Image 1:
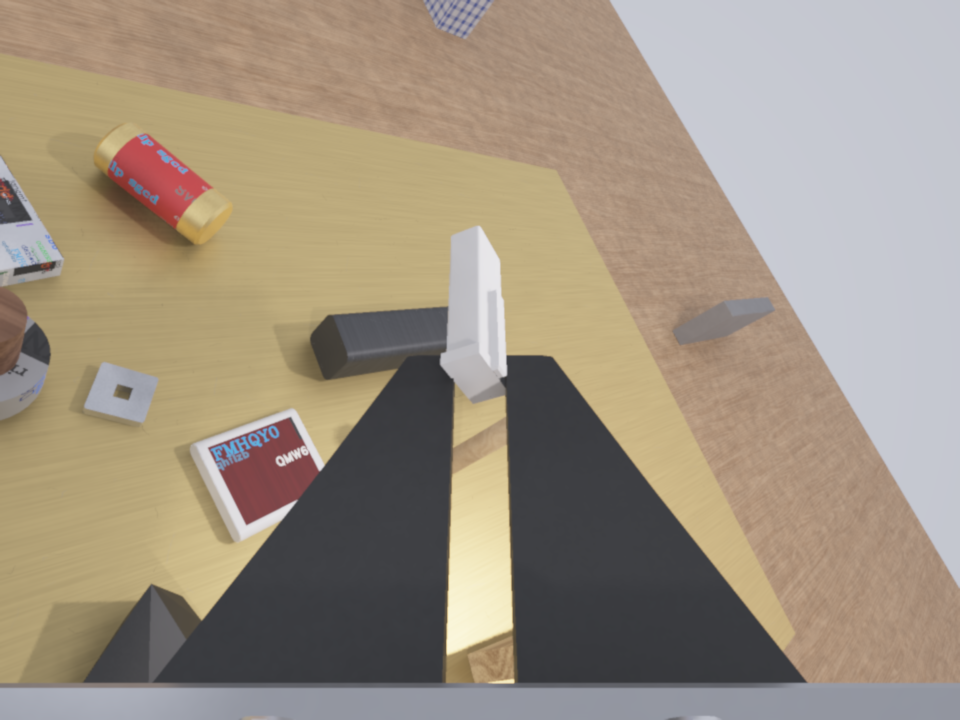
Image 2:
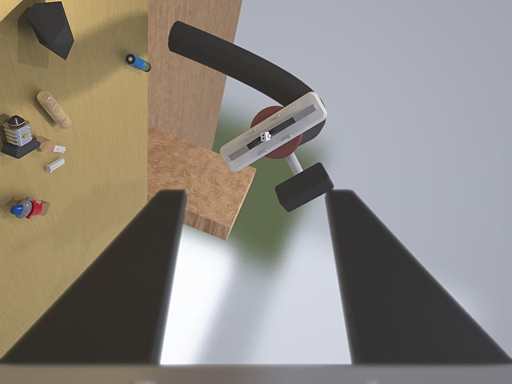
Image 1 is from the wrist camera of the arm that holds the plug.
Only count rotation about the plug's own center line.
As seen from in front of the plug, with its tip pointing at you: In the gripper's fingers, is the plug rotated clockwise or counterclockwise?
clockwise

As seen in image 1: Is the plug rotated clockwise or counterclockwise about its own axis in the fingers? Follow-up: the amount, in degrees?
counterclockwise, 25°

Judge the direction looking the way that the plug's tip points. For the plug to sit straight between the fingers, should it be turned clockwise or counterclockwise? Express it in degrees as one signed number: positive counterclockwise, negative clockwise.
-25
